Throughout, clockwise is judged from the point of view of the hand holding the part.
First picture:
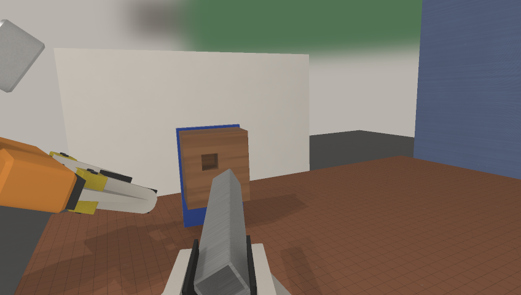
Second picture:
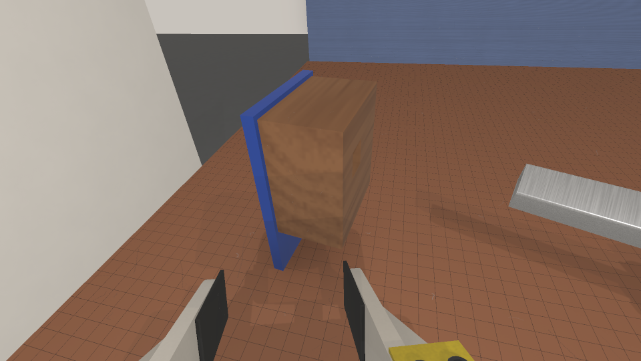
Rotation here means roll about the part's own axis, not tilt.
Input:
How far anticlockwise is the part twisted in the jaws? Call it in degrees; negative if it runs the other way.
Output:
29
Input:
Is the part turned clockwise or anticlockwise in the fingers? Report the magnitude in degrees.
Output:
Anticlockwise, 29°
